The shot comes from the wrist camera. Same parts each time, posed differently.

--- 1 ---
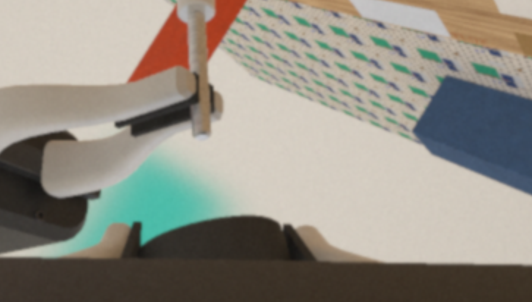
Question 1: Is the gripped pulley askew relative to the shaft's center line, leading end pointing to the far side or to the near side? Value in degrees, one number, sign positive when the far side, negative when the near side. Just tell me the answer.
+1
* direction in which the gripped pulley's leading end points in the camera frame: [-0.18, -0.87, 0.45]

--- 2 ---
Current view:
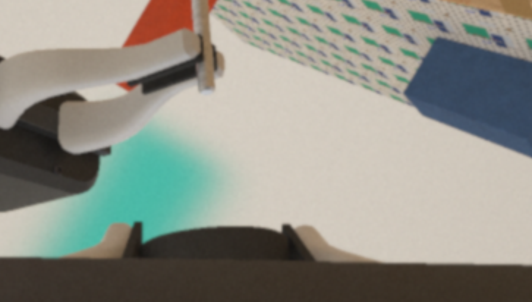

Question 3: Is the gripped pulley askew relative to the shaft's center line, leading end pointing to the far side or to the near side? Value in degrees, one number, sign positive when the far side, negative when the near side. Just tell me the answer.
+1
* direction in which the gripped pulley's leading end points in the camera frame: [-0.06, -0.91, 0.41]

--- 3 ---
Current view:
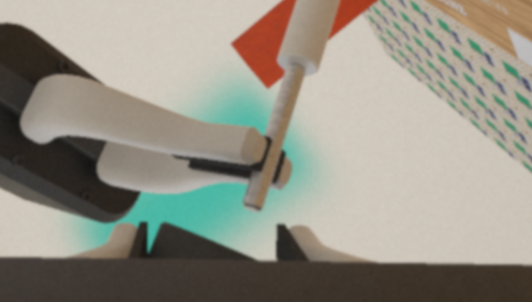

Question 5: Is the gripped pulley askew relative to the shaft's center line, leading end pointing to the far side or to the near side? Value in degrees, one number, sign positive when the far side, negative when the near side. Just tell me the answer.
-7
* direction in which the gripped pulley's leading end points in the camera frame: [0.39, -0.90, 0.18]

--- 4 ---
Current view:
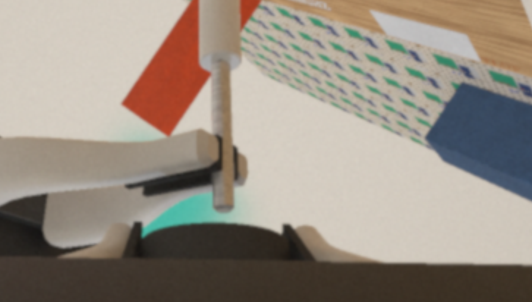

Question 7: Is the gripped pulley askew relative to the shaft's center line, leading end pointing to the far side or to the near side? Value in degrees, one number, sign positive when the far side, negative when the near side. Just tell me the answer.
0
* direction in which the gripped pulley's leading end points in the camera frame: [0.02, -0.90, 0.44]

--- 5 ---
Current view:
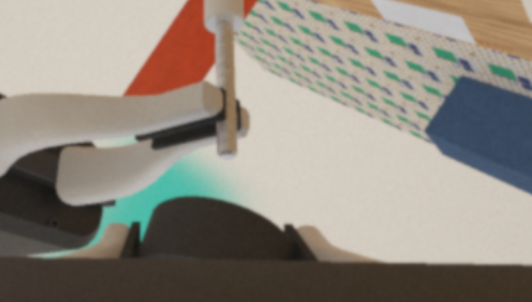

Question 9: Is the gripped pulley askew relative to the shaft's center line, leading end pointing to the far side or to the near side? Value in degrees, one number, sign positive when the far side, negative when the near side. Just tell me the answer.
+12
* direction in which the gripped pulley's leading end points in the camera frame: [0.30, -0.77, 0.57]

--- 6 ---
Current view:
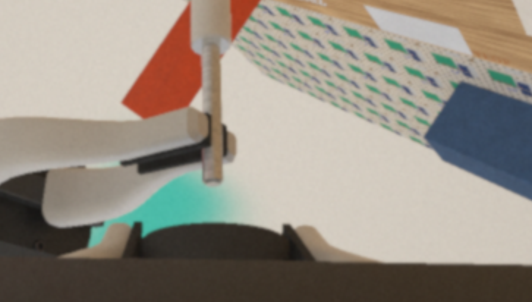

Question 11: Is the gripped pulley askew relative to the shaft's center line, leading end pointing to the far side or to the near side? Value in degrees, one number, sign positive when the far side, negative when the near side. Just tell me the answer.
0
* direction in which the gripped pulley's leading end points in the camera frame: [0.02, -0.90, 0.44]

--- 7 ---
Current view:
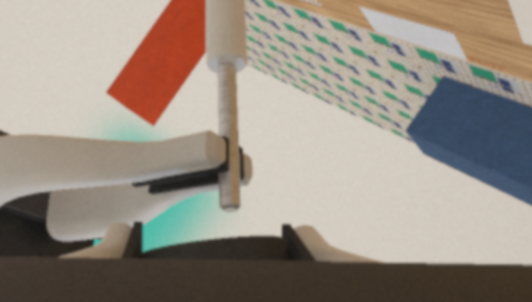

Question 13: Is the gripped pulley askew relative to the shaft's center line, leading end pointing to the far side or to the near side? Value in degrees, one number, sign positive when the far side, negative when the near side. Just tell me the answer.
-7
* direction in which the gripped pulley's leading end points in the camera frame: [-0.10, -0.94, 0.31]

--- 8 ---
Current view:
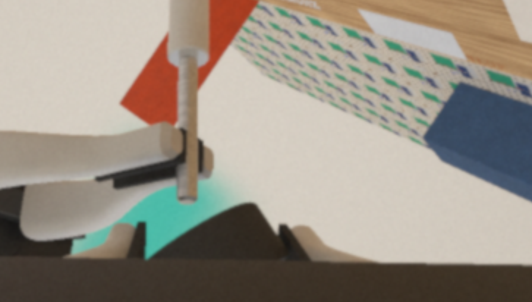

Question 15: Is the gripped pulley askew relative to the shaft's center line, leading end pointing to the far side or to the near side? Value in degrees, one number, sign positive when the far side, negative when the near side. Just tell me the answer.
-3
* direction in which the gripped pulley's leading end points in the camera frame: [-0.51, -0.79, 0.34]
